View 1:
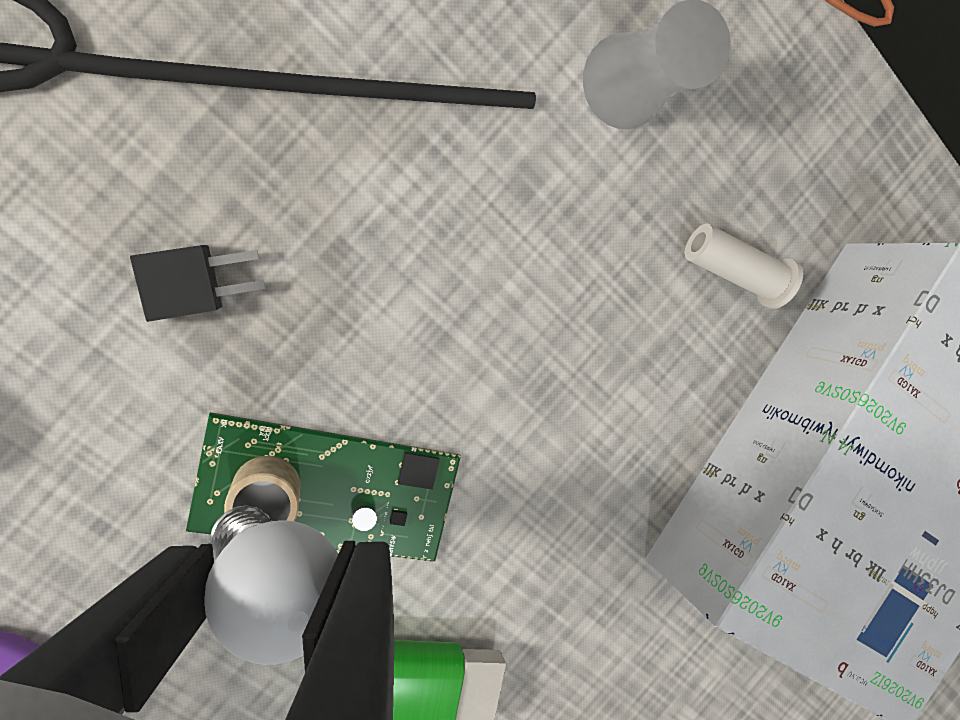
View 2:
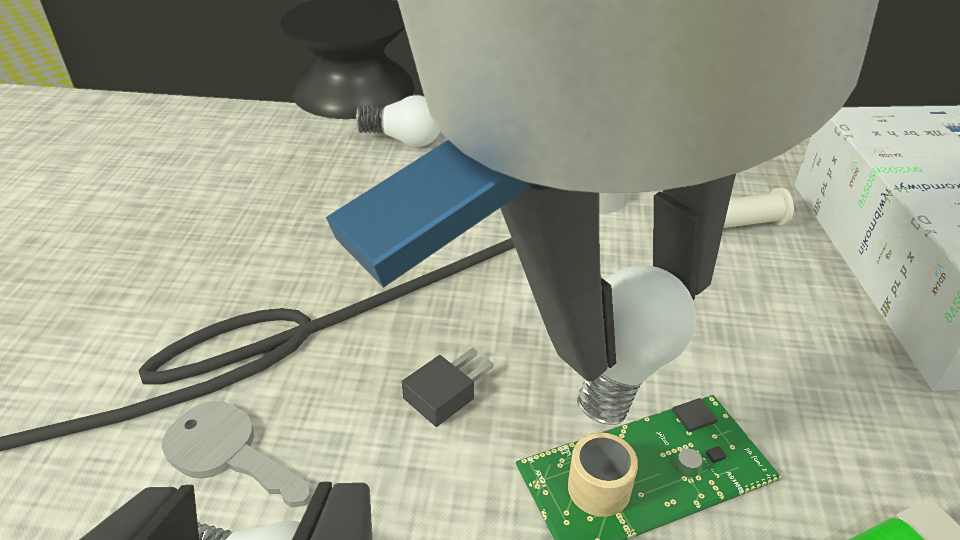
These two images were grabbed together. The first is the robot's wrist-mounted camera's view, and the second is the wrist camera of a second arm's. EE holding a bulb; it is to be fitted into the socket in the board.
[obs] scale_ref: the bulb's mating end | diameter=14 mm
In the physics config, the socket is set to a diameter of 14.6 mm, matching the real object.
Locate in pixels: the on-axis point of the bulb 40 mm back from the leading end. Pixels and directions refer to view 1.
[293, 614]
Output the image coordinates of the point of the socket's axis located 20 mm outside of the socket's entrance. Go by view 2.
[614, 414]
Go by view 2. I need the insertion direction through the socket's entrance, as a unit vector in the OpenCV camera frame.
[0.00, 0.76, 0.65]
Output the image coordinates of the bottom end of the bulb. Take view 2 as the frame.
[600, 408]
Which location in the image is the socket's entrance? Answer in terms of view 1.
[261, 507]
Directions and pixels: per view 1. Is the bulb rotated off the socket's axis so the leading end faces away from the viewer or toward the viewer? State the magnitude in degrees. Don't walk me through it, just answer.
Away, 6 deg
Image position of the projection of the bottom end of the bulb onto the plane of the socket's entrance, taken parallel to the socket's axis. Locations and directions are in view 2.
[591, 456]
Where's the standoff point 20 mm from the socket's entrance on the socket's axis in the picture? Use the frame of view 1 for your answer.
[253, 541]
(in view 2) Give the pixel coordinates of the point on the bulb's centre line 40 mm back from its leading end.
[657, 282]
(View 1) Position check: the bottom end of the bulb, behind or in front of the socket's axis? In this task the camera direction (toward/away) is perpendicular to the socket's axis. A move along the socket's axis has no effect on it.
In front
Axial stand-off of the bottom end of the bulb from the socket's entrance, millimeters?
21.4 mm
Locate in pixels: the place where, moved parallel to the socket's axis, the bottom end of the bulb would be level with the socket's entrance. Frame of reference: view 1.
[251, 498]
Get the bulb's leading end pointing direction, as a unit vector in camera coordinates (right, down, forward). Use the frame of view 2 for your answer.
[-0.26, 0.85, 0.46]
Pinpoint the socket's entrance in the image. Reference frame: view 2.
[605, 458]
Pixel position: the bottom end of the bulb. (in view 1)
[240, 533]
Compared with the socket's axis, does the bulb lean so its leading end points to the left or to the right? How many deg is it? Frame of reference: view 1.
Left, 18 deg
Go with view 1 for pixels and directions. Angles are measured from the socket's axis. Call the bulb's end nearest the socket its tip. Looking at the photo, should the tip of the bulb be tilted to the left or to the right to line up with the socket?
To the right.
